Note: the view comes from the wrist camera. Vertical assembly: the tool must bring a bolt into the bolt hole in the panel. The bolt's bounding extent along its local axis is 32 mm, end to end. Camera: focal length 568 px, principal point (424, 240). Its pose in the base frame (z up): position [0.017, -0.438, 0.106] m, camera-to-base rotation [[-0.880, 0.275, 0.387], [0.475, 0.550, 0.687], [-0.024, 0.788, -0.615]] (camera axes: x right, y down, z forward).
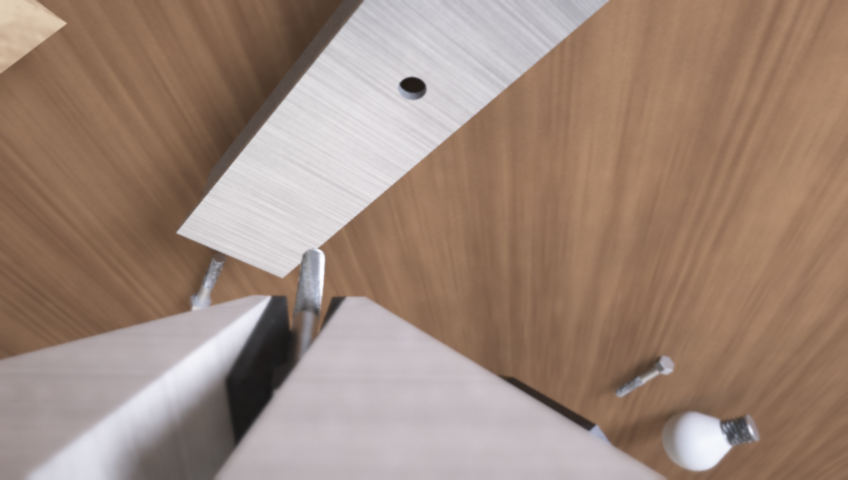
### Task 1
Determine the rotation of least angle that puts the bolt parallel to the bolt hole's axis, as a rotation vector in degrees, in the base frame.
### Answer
[-14, 15, 0]

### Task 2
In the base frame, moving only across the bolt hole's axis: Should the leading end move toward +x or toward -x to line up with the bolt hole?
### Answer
-x

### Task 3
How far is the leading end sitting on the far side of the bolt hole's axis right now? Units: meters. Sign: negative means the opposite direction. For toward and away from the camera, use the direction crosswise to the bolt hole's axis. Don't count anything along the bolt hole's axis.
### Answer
+0.017

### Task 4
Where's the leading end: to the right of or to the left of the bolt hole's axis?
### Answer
Left

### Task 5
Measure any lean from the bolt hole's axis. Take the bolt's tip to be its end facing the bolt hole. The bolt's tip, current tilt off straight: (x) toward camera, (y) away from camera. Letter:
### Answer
y

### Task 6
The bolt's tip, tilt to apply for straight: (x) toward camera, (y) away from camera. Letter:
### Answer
x

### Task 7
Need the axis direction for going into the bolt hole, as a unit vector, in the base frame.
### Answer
[0.00, 0.00, -1.00]

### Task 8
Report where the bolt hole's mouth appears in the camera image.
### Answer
(412, 88)

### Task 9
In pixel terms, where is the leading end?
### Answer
(313, 257)

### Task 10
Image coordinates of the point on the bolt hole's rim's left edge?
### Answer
(398, 86)

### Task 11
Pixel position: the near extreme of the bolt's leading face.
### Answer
(314, 247)

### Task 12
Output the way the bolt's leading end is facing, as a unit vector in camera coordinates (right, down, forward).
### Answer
[-0.09, -0.53, 0.84]

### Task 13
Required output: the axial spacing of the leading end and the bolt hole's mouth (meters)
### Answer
0.028

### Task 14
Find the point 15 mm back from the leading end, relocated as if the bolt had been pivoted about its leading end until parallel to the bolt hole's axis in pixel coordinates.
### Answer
(299, 334)

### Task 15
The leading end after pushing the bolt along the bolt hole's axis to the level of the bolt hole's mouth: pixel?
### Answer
(333, 144)
